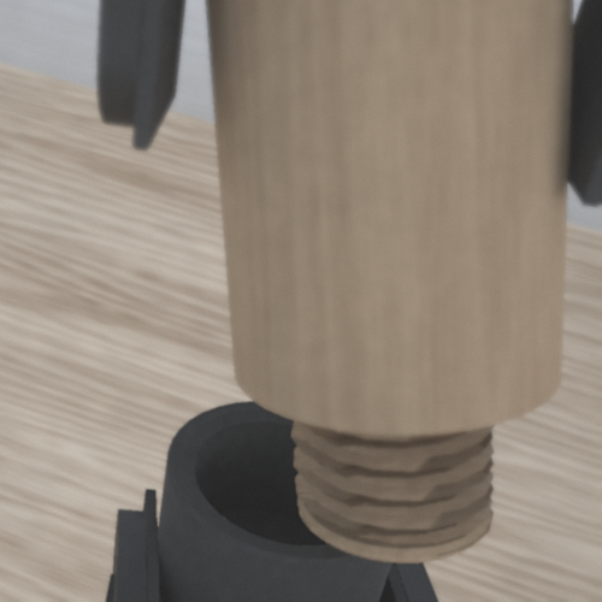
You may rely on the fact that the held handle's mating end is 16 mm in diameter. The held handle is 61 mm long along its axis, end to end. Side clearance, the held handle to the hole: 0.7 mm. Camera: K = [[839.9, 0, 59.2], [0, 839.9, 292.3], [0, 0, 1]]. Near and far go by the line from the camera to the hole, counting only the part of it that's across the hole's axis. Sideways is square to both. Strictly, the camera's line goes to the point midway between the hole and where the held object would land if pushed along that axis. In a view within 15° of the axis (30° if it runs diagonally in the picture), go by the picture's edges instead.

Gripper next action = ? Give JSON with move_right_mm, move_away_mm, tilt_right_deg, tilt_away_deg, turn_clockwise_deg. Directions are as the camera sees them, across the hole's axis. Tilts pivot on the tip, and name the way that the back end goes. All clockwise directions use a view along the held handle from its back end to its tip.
{"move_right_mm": -9.7, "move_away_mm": 5.5, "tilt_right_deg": 14, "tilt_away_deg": -8, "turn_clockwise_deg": 0}
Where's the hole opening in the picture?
(285, 470)
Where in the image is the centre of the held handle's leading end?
(391, 511)
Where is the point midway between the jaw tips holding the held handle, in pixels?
(350, 144)
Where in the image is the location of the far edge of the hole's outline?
(302, 420)
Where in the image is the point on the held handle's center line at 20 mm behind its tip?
(385, 291)
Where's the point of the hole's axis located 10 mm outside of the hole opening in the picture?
(303, 387)
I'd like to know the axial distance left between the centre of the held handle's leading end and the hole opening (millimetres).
3.8
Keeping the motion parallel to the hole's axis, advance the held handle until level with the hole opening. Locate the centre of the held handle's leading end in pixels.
(381, 543)
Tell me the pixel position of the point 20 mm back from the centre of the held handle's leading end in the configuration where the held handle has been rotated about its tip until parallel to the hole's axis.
(453, 313)
